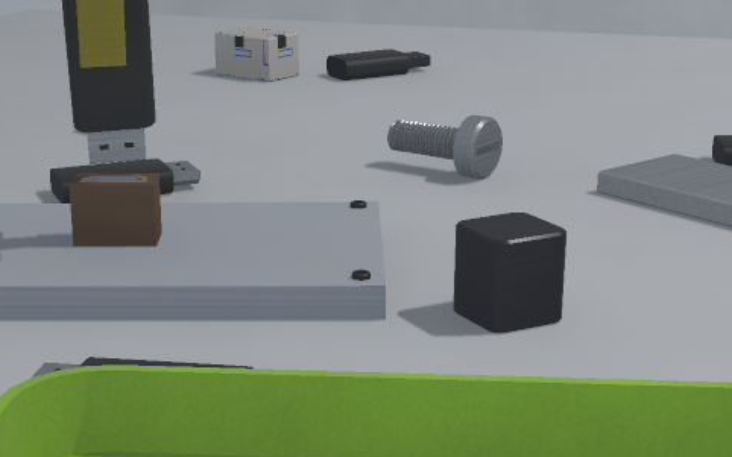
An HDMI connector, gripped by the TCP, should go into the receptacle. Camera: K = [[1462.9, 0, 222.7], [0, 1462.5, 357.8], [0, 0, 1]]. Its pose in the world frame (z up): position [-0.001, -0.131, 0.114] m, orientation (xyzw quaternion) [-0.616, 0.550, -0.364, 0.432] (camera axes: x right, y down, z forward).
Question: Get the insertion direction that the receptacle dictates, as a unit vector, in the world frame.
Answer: [0.00, 0.00, -1.00]
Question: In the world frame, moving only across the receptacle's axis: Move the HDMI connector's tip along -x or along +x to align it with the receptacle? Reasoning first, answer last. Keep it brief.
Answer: Move right ≈ -1.0 mm, along [0.21, -0.98, 0.00]
Move to the far side ≈ -2.3 mm, along [0.98, 0.21, 0.00]
x: -1.0 × 0.21 + -2.3 × 0.98 = -2.5 mm
=> -x
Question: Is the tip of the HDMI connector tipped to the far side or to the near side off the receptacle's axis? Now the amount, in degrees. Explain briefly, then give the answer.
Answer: Tip at x=117, y=158
20 mm back along its center line: x=111, y=82
If it were straight, that would be at x=113, y=77
The difference has a component of 3.0 px to the near side
At about 0.75 px/mm, that's 3.0 / 0.75 = 4.0 mm
Its back end leans asin(4.0 / 20) = 12° that way, so its tip points to the far side
=> far side, 12°
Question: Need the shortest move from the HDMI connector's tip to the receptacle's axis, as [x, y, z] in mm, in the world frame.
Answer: [-2.5, 0.5, 0.0]
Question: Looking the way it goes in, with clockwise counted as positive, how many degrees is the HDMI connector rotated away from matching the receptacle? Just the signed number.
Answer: -11
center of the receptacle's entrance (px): x=114, y=178
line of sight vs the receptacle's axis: 76°
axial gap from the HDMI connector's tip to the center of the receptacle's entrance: 4.6 mm
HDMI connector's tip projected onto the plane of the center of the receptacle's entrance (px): x=118, y=176
